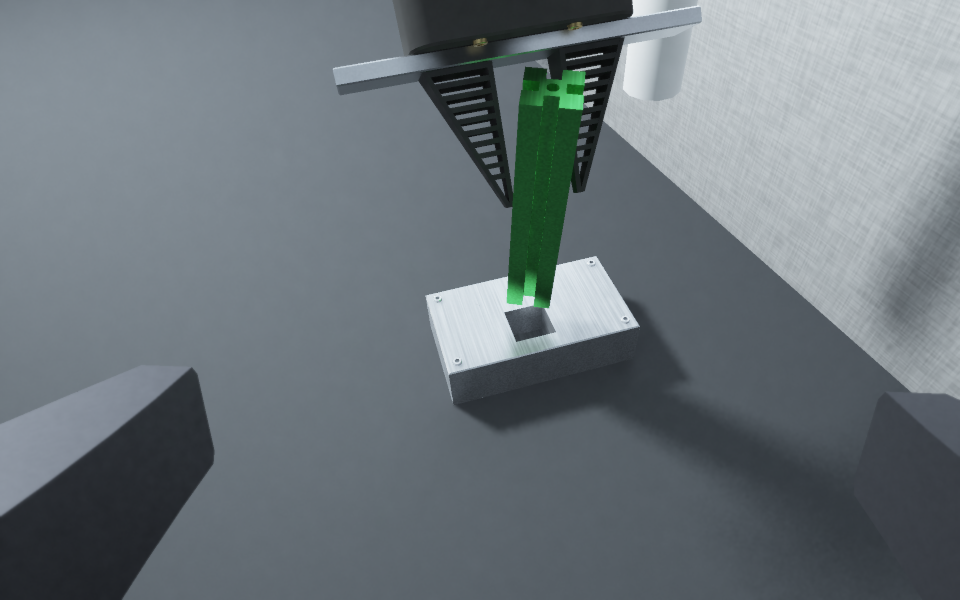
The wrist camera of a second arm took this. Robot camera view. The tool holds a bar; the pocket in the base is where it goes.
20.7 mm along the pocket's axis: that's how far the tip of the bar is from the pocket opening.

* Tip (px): (529, 288)
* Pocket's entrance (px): (529, 322)
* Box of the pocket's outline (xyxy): [504, 303, 556, 342]
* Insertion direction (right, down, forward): [0.05, 0.69, 0.72]
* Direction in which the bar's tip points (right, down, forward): [0.00, 0.57, 0.82]
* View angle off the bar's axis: 36.4°
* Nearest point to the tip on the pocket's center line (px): (529, 292)
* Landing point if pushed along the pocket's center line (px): (529, 317)

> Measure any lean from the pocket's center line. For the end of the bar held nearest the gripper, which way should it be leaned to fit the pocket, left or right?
left

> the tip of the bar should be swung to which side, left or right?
right

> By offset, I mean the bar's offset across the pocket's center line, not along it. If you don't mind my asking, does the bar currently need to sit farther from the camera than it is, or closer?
closer

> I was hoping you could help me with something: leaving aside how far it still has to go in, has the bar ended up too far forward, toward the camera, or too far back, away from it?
back

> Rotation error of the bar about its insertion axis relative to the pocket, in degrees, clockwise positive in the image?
+23.7

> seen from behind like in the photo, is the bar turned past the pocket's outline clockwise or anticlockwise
clockwise

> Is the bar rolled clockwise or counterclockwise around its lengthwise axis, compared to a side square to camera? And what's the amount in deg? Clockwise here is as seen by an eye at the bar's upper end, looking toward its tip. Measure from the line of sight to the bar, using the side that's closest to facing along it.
0.2° clockwise

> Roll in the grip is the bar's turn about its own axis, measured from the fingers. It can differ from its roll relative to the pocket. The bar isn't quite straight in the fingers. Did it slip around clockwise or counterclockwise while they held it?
It slipped around clockwise, 23.8 degrees.

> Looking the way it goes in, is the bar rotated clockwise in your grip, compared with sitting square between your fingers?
Yes

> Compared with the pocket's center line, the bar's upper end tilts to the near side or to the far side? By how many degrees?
8.3° to the near side

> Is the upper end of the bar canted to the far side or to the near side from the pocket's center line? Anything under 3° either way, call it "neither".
Near side
